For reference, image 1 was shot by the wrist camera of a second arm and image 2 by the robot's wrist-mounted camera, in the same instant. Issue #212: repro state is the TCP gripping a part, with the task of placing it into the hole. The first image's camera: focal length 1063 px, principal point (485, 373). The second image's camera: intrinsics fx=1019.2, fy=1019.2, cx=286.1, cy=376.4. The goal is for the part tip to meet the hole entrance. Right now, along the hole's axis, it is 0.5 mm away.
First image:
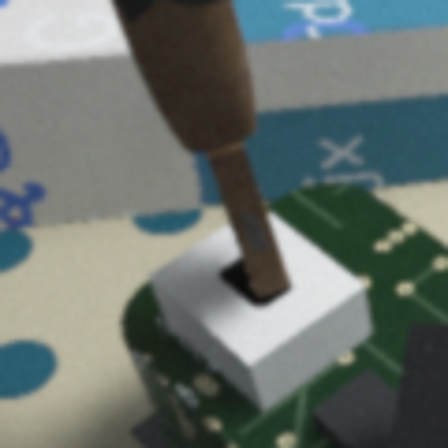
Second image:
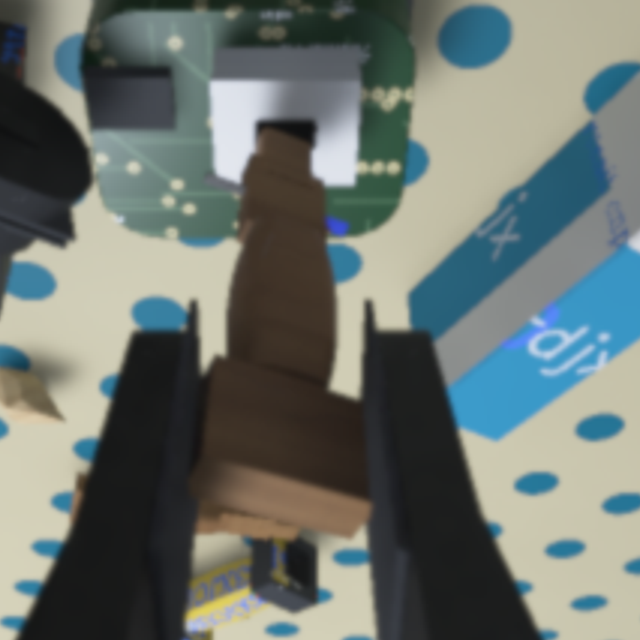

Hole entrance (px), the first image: (255, 280)
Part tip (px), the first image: (267, 271)
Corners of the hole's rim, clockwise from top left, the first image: (216, 273), (251, 251), (295, 286), (259, 310)
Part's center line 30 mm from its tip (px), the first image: (180, 23)
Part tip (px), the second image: (282, 147)
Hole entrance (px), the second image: (285, 135)
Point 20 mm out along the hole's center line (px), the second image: (285, 240)
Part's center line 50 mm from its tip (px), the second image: (280, 449)
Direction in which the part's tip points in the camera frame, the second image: [0.00, -0.69, 0.73]
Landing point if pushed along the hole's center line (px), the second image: (282, 145)
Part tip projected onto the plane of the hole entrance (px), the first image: (268, 274)
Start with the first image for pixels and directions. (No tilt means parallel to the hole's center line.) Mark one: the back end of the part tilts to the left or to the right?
left
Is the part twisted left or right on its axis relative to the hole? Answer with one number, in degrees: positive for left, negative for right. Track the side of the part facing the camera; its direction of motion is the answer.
23
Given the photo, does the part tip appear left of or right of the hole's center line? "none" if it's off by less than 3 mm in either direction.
none
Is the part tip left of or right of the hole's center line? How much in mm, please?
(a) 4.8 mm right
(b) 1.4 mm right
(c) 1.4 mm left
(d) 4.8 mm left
b
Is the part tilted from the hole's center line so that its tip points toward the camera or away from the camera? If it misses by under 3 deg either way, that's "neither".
neither
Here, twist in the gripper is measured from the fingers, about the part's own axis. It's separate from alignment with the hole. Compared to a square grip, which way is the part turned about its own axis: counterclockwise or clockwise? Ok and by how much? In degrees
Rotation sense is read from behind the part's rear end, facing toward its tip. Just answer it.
Clockwise, 23 deg
